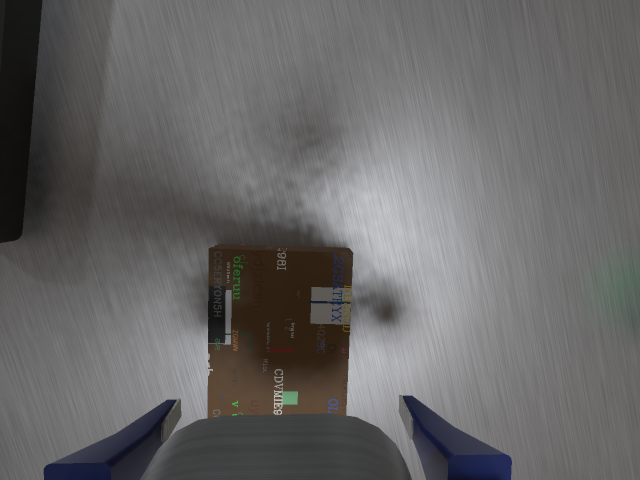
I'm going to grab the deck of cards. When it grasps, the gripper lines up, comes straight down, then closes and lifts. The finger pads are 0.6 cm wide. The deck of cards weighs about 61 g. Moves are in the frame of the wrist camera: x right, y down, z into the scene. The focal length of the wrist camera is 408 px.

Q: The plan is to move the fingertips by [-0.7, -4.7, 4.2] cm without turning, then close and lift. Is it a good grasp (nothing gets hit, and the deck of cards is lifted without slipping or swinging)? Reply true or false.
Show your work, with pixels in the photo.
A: Open fingertips: [198, 256] and [362, 255]
Their height above the table: 0.6 cm
Way in: clear.
The fingers overlap it by 1.0 cm from their tips.
Width at the pads: 5.7 cm
Once gripped, the pads press on it head-on.
Weight: about 61 g
Center of mass: [280, 341], 3.8 cm horizontally from the middle of where it's gripped
The pads can hold that.
Answer: true

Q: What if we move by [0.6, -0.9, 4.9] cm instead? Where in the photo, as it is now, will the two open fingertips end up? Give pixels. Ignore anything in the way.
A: [231, 342] and [390, 340]

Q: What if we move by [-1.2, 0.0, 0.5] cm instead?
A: [149, 400] and [359, 396]
